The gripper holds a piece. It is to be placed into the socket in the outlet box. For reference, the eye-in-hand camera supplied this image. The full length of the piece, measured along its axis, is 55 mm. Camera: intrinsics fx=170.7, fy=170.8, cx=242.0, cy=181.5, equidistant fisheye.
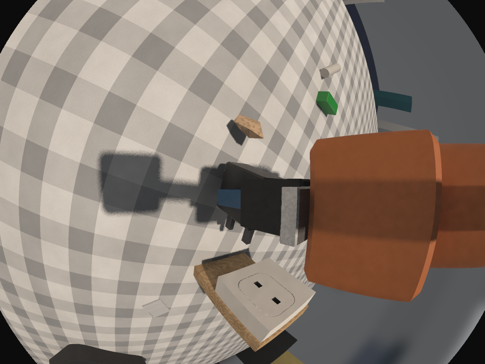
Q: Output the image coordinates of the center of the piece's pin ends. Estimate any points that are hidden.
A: (236, 235)

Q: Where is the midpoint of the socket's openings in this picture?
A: (266, 292)

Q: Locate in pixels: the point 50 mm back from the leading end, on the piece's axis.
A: (252, 176)

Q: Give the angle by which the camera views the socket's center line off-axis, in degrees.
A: 44°

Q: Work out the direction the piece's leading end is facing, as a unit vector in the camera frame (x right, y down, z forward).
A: [-0.24, 0.94, 0.22]

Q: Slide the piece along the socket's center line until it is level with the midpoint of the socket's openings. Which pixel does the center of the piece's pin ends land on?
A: (228, 267)

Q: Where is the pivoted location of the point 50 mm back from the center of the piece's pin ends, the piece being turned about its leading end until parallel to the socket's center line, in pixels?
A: (251, 175)

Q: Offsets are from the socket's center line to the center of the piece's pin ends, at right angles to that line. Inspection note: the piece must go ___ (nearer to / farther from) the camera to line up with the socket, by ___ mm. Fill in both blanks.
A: Nearer to, 16 mm

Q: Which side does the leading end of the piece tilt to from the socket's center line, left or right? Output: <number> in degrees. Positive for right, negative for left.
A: -1
